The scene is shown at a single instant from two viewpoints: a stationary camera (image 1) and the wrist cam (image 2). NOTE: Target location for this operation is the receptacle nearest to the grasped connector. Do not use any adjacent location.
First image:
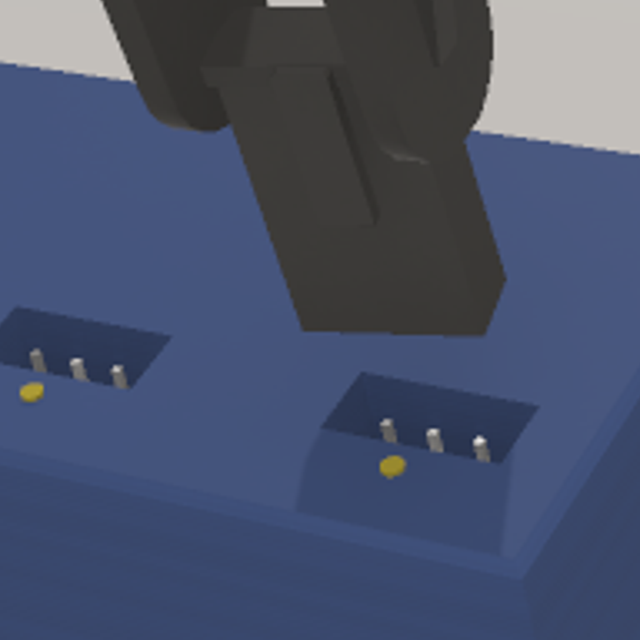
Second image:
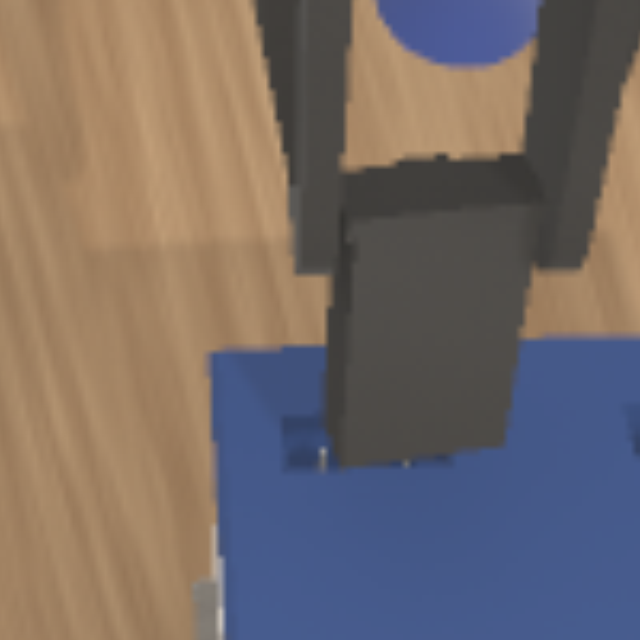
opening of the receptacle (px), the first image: [429, 417]
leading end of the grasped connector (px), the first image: [405, 308]
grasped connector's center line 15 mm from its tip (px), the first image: [358, 166]
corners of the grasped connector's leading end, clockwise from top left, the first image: [327, 277], [507, 282], [485, 339], [303, 333]
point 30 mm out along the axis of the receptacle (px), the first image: [358, 109]
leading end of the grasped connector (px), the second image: [412, 435]
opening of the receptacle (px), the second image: [366, 439]
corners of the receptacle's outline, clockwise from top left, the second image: [280, 416], [443, 408], [453, 463], [285, 472]
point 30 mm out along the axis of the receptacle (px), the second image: [379, 203]
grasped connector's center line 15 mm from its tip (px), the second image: [426, 309]
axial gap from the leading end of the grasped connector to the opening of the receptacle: 6 mm
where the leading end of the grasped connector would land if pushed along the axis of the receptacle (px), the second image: [408, 478]
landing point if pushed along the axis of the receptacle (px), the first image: [419, 368]
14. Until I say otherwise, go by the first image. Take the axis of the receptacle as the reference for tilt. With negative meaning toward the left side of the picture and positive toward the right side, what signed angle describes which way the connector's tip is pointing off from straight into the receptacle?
+4°
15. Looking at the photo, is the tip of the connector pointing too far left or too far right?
It's pointing too far right.
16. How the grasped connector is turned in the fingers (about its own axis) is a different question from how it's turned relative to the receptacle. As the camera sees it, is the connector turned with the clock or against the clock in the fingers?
against
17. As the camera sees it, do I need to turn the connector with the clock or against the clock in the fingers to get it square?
with
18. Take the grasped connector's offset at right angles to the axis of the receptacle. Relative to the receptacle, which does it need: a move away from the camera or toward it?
toward
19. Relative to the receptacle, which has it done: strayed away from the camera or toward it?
away
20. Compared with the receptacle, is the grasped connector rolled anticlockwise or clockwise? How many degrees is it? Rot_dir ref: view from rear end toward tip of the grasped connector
9° anticlockwise
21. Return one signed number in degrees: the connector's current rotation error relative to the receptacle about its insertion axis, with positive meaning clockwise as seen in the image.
-9
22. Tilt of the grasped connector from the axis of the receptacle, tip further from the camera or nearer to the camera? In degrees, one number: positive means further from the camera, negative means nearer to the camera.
+3
